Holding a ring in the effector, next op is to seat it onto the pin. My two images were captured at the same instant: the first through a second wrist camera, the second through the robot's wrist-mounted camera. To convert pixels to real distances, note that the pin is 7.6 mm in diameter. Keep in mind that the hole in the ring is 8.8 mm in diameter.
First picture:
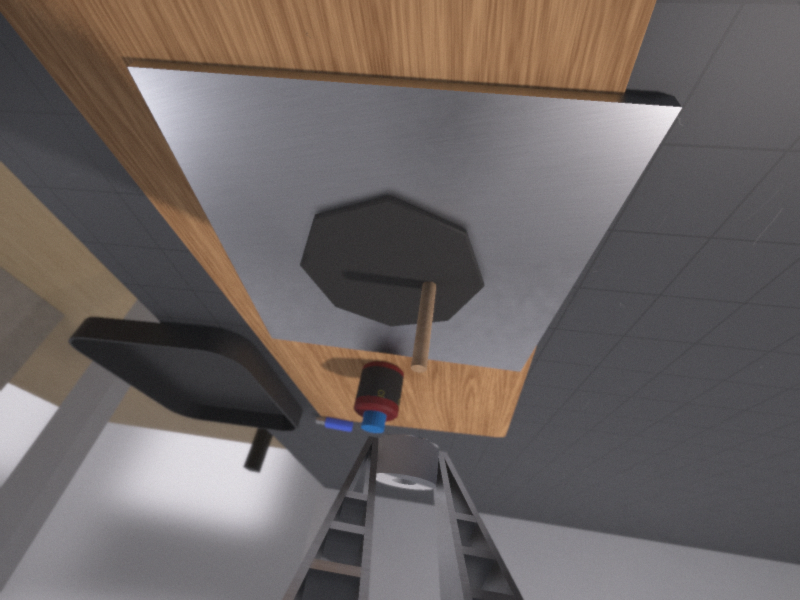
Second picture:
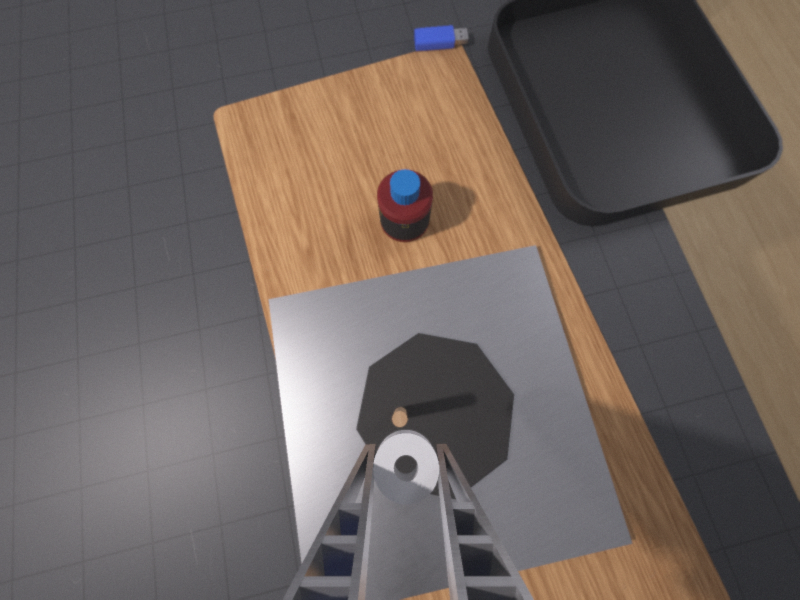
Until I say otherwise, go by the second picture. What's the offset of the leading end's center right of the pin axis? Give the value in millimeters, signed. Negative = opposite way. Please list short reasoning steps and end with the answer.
Leading end at (405, 461), pin at (399, 419)
Gap along the axis ≈ 38.6 mm
Pushed straight on, it lands at (405, 446)
Its miss has a component of 5.6 px right
Scale that way ≈ 2.01 px/mm
Offset = 5.6 / 2.01 = 2.8 mm
=> +2.8
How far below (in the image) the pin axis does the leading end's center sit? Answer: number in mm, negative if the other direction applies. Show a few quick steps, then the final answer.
Leading end at (405, 461), pin at (399, 419)
Gap along the axis ≈ 38.6 mm
Pushed straight on, it lands at (405, 446)
Its miss has a component of 27.9 px down in the image
Scale that way ≈ 2.13 px/mm
Offset = 27.9 / 2.13 = 13.1 mm
=> +13.1
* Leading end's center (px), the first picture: (408, 444)
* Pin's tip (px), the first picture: (418, 368)
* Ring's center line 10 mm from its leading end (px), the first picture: (405, 472)
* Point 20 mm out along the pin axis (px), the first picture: (413, 409)
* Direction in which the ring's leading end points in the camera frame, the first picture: [0.15, -0.79, 0.59]
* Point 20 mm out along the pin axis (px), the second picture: (399, 422)
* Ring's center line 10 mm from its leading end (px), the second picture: (406, 466)
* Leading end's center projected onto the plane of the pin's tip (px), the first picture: (420, 355)
